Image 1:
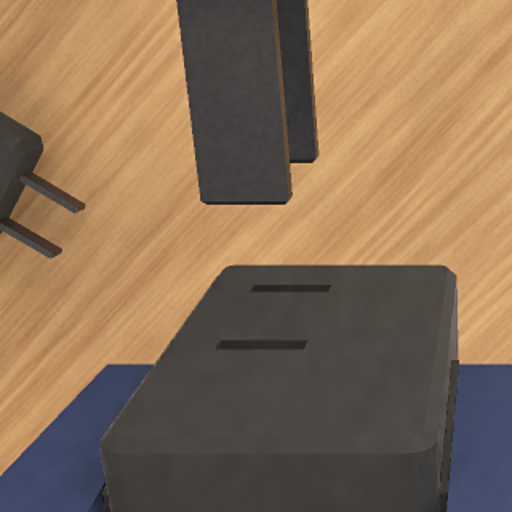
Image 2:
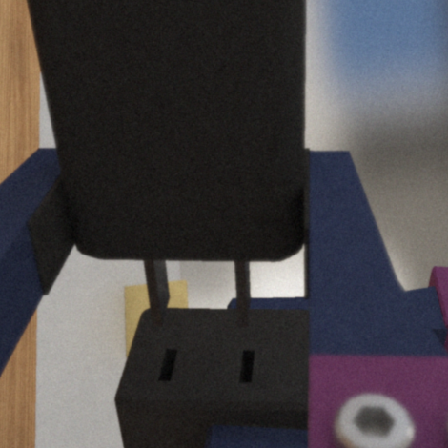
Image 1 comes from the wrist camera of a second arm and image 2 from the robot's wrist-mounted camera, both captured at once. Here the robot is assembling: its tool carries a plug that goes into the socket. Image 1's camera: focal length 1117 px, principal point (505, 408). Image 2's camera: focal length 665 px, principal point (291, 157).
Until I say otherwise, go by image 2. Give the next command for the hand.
It's lined up and straight, so push it straight in.

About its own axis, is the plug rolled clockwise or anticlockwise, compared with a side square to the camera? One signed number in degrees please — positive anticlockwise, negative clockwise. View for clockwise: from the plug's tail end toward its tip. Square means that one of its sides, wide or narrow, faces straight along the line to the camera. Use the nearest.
-11
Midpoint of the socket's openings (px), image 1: (277, 314)
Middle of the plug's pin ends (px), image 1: (264, 181)
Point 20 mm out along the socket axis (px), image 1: (253, 59)
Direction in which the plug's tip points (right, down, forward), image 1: [0.00, 0.90, 0.43]
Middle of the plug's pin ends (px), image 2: (203, 313)
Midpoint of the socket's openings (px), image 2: (207, 365)
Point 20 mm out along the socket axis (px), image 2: (198, 267)
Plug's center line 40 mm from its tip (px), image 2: (181, 68)
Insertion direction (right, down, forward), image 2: [0.00, 0.87, 0.49]
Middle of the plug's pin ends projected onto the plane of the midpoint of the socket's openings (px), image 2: (207, 365)
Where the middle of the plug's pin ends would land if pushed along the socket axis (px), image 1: (277, 314)

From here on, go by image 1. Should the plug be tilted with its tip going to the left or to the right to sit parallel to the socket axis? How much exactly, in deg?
0 deg
